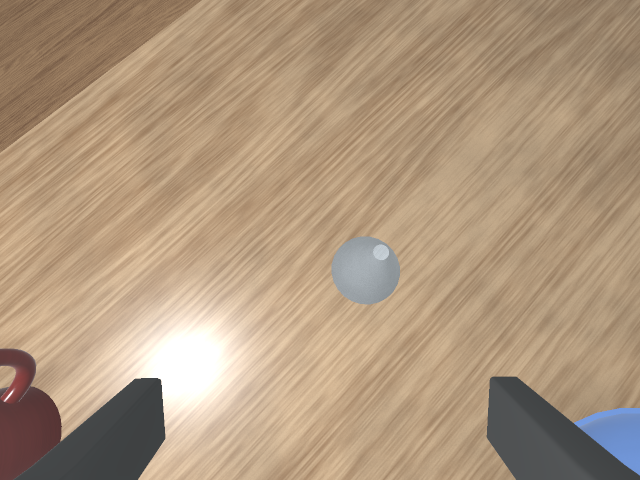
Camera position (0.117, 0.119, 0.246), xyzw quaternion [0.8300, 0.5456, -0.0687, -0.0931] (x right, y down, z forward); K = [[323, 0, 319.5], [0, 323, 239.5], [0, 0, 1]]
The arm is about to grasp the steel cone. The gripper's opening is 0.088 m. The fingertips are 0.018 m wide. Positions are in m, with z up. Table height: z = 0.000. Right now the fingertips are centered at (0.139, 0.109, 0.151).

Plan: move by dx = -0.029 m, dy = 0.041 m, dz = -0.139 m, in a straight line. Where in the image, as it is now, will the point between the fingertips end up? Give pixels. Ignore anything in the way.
(360, 289)

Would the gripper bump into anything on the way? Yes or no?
No

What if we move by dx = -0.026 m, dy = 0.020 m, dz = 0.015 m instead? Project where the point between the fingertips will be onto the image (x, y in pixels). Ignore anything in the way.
(356, 286)

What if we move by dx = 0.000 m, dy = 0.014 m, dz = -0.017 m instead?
(363, 376)

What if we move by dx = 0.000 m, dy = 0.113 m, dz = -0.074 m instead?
(522, 276)

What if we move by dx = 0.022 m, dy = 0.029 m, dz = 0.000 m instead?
(458, 444)
